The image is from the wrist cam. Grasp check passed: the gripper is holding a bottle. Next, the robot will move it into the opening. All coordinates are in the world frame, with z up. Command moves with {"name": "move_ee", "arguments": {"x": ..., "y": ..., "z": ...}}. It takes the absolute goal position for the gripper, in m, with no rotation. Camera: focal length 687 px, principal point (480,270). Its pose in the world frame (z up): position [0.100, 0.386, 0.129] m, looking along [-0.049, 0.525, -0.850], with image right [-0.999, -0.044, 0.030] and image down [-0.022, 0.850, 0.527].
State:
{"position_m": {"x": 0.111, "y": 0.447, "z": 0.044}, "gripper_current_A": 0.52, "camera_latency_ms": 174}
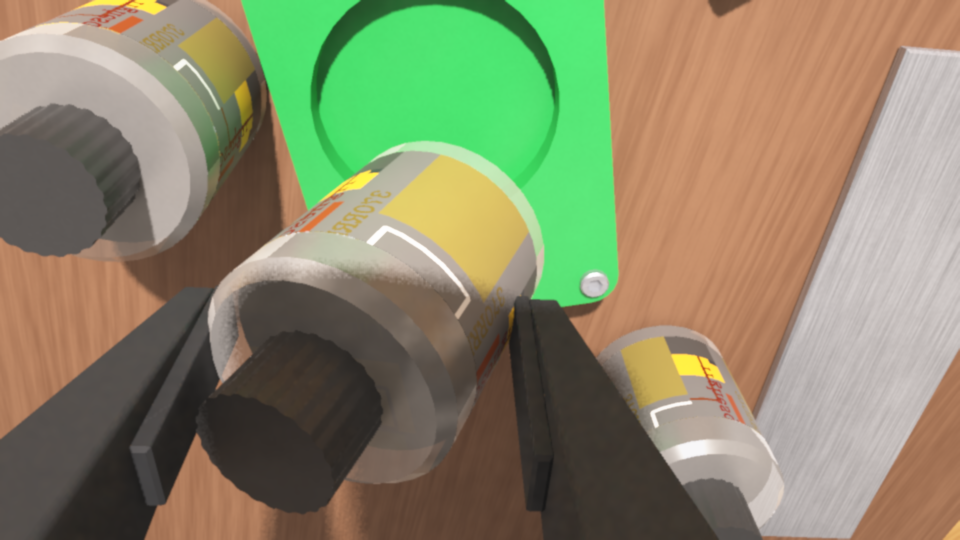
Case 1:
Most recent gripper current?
0.52 A

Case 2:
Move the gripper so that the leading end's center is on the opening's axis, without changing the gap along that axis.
{"name": "move_ee", "arguments": {"x": 0.114, "y": 0.430, "z": 0.044}}

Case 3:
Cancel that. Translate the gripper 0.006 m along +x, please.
{"name": "move_ee", "arguments": {"x": 0.117, "y": 0.447, "z": 0.044}}
